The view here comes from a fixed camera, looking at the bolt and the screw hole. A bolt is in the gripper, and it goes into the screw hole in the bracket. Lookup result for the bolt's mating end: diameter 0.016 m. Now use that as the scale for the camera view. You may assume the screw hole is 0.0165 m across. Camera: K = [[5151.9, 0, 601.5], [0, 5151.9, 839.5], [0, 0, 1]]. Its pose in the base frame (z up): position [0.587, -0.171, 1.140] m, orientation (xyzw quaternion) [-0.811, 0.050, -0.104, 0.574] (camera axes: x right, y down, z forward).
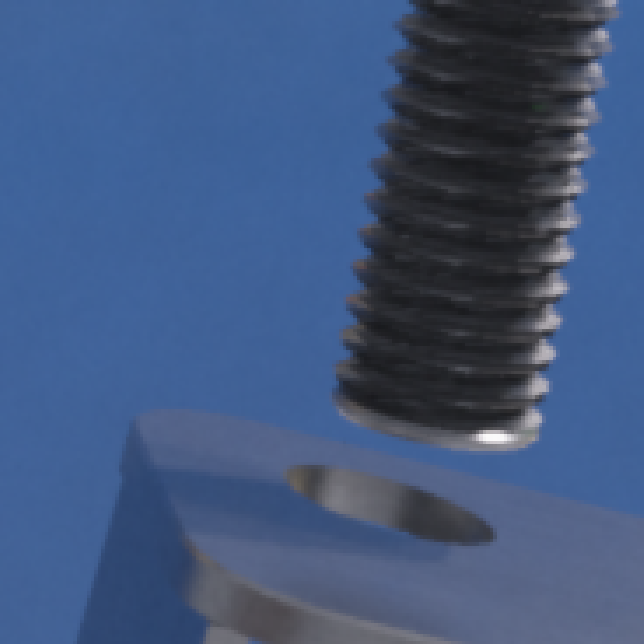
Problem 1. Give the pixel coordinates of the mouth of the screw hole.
(390, 504)
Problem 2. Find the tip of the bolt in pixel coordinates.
(433, 421)
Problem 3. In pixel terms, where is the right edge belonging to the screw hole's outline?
(496, 537)
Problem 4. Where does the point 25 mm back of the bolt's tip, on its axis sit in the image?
(494, 86)
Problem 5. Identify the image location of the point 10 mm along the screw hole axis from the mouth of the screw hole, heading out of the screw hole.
(428, 378)
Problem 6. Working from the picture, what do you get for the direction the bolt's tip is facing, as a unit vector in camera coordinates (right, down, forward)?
[-0.18, 0.93, 0.31]
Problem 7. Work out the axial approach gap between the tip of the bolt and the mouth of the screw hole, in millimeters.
8.3 mm
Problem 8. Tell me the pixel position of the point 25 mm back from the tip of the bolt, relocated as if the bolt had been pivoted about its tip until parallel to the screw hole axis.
(532, 93)
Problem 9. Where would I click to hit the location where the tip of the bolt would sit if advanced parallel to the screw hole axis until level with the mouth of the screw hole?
(401, 527)
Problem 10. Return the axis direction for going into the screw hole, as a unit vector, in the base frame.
[-0.19, 0.00, -0.98]
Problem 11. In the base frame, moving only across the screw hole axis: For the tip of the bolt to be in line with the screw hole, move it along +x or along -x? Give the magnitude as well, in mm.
+x, 0.2 mm
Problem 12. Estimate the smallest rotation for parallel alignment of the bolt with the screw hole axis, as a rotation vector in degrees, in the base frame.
[0, 7, 0]
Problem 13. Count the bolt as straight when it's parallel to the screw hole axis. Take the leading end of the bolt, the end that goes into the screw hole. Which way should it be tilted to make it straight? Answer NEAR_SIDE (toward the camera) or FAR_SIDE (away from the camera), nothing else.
NEAR_SIDE
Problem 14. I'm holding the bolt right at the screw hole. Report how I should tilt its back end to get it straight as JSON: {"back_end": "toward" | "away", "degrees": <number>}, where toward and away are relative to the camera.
{"back_end": "away", "degrees": 2}
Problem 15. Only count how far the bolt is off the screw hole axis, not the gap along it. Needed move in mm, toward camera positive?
-6.1 mm
